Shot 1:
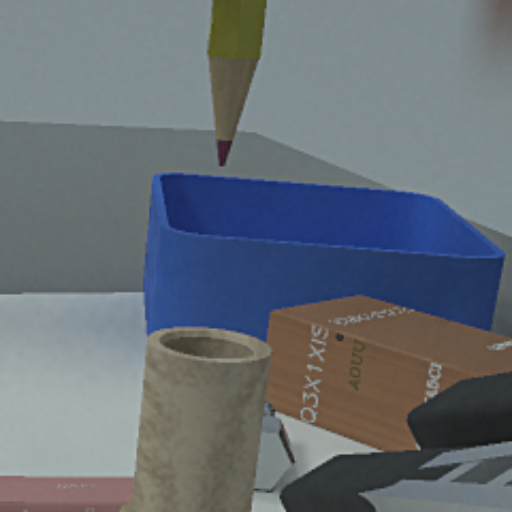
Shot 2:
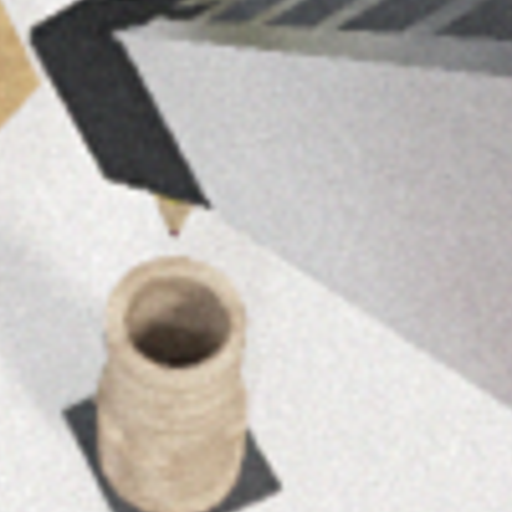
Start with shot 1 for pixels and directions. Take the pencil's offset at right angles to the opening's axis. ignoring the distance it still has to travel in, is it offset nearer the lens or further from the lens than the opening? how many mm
further from the lens, 1.2 mm

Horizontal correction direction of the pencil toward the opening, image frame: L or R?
R
